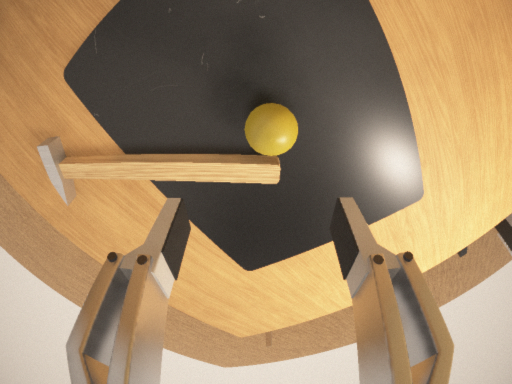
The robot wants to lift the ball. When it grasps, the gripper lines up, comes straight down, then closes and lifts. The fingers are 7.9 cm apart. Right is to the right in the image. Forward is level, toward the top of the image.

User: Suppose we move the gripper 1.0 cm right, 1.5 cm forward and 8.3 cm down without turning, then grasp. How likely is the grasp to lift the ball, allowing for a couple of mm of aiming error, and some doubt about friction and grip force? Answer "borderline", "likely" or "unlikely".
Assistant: likely
